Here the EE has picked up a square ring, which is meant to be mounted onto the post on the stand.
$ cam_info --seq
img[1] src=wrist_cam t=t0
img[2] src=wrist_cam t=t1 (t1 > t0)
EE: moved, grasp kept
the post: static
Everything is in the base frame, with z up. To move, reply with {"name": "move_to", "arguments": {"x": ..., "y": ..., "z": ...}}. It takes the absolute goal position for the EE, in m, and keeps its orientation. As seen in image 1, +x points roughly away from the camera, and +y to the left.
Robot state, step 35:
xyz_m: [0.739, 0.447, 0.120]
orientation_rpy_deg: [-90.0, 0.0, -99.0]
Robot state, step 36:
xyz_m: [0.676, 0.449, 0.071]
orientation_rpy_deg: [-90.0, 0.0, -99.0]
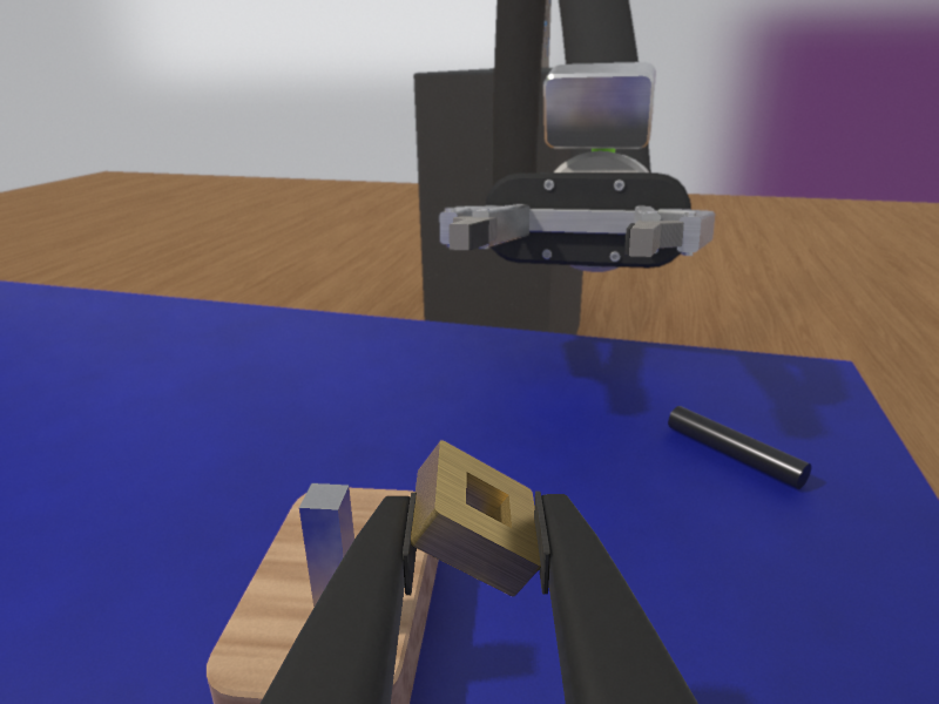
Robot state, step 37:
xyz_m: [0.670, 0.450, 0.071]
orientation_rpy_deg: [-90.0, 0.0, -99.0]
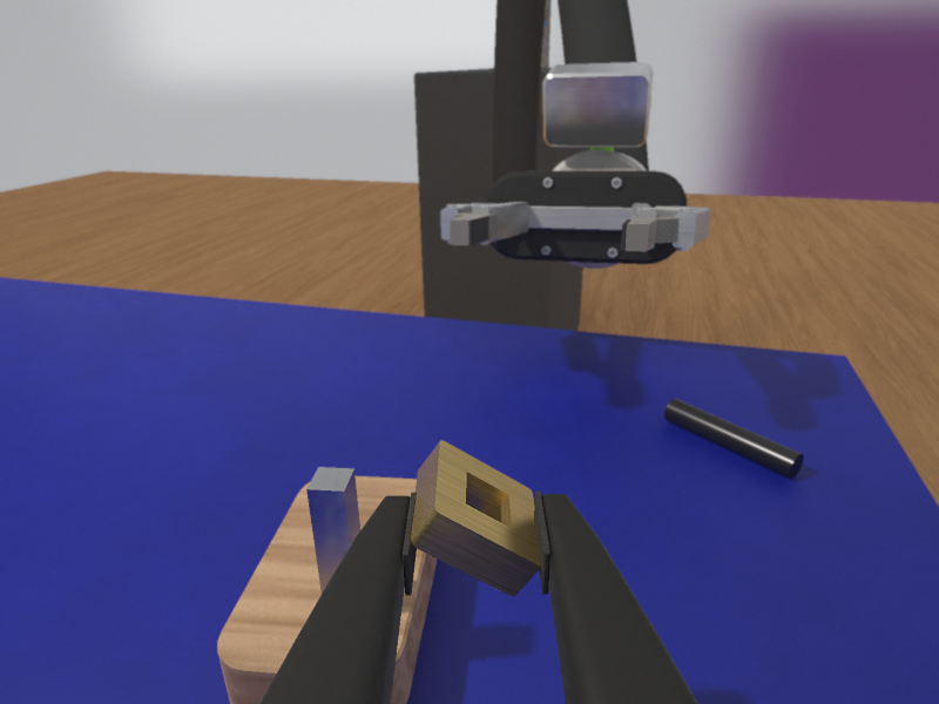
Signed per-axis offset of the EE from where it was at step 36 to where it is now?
[-0.006, 0.001, 0.000]
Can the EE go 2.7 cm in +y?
{"name": "move_to", "arguments": {"x": 0.670, "y": 0.477, "z": 0.071}}
